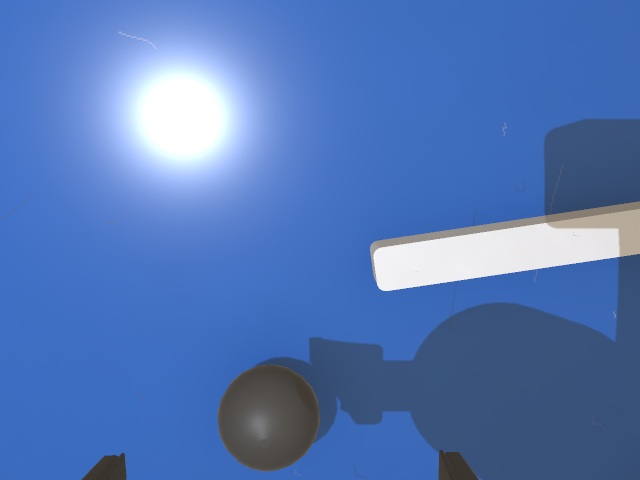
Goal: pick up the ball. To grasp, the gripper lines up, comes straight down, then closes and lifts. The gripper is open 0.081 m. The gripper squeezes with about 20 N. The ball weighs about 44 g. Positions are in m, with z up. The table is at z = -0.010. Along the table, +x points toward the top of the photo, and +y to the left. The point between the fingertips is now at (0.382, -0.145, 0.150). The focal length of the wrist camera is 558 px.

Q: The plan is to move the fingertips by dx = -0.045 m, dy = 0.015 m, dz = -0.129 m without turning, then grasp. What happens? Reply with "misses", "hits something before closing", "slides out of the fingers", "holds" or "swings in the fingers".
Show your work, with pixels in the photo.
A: Open fingertips: (188, 403) and (349, 401)
Their height above the table: 0.032 m
Way in: clear.
The fingers overlap it by 0.020 m from their tips.
Width at the pads: 0.048 m
Once gripped, the pads press on it about 15° from head-on.
Weight: about 44 g
Center of mass: (269, 416), 0.010 m horizontally from the middle of where it's gripped
The pads can hold that.
Answer: holds

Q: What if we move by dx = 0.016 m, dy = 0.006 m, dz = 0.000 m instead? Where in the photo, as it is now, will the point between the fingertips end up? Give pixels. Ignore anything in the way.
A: (258, 416)
